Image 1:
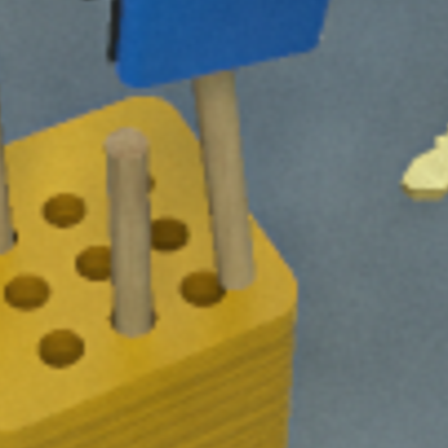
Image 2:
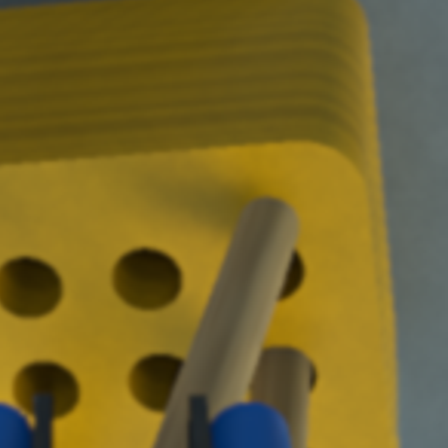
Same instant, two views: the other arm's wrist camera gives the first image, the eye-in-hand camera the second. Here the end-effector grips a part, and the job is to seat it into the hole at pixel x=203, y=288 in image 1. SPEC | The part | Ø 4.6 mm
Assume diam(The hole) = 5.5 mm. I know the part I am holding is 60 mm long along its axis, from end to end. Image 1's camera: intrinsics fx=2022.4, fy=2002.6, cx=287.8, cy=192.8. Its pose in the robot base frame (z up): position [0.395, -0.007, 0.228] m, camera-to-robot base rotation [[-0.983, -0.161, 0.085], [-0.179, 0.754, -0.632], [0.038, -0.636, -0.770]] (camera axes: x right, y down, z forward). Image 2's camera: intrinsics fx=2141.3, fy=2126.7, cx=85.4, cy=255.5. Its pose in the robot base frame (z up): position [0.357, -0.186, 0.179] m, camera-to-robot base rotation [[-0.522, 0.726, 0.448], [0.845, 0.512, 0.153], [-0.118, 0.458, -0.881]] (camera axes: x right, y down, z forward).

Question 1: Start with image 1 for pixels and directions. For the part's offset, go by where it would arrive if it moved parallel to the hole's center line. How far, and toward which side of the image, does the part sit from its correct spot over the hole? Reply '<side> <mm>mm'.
right 4mm
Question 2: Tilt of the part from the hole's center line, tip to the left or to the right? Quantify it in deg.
Right, 6°
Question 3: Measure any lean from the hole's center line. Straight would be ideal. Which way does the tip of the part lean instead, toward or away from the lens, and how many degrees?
Toward the lens, 6°
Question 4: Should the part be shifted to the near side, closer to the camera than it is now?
Yes
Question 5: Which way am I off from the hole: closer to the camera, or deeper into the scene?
Deeper into the scene.
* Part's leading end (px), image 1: [236, 276]
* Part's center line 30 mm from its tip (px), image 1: [214, 91]
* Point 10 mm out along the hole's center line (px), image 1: [203, 237]
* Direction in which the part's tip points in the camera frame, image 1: [0.06, 0.71, 0.70]
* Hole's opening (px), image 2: [268, 270]
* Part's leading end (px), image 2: [269, 223]
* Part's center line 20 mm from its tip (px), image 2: [218, 367]
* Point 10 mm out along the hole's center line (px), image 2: [262, 335]
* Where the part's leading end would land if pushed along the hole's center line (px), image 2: [269, 220]
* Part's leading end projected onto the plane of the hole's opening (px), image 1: [236, 278]
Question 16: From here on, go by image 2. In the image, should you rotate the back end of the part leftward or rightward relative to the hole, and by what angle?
Rightward, 7°
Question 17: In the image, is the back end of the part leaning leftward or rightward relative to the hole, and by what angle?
Leftward, 7°
